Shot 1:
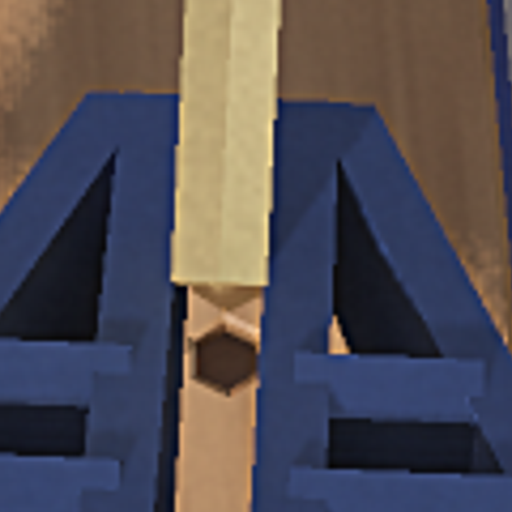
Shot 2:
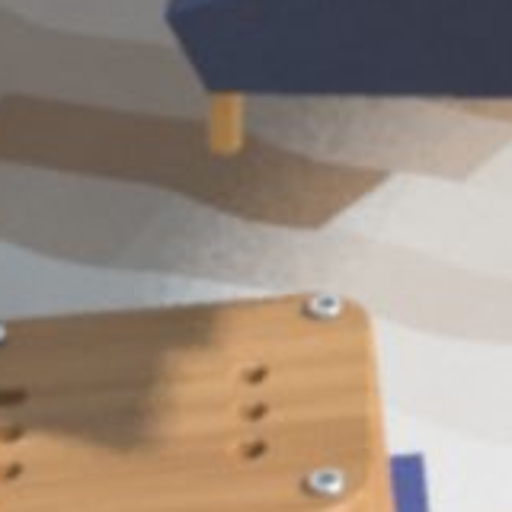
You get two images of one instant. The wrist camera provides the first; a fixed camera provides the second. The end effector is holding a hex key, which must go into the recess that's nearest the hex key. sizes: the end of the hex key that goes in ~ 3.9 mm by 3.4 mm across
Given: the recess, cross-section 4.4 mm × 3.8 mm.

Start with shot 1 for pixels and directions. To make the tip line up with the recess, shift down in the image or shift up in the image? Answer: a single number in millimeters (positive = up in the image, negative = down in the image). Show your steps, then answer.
Tip at (228,274), recess at (226,354)
Gap along the axis ≈ 31.8 mm
Pushed straight in, it lands at (239,365)
Its miss has a component of 11.0 px down in the image
Scale that way ≈ 16.28 px/mm
Offset = 11.0 / 16.28 = 0.7 mm
Answer: 0.7
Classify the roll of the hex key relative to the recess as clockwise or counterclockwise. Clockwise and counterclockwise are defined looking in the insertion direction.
clockwise
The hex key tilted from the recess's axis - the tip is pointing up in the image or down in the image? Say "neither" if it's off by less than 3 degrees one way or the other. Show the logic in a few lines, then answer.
Tip at (228,274)
30 mm back along its center line: (223,239)
If it were straight, that would be at (211,138)
The difference has a component of 99.9 px down in the image
At about 25.25 px/mm, that's 99.9 / 25.25 = 4.0 mm
Its tail end leans asin(4.0 / 30) = 8° that way, so its tip points up in the image
Answer: up
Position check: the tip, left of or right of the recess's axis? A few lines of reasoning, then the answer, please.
Tip at (228,274), recess at (226,354)
Gap along the axis ≈ 31.8 mm
Pushed straight in, it lands at (239,365)
Its miss has a component of 12.8 px right
Scale that way ≈ 16.45 px/mm
Offset = 12.8 / 16.45 = 0.8 mm
Answer: right
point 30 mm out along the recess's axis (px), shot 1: (213,266)
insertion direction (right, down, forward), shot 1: [-0.03, 0.19, 0.98]
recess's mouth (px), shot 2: (248,374)
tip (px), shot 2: (224,147)
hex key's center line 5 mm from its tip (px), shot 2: (225,110)
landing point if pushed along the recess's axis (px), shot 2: (254,370)
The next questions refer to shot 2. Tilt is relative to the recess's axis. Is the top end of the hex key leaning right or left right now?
Right
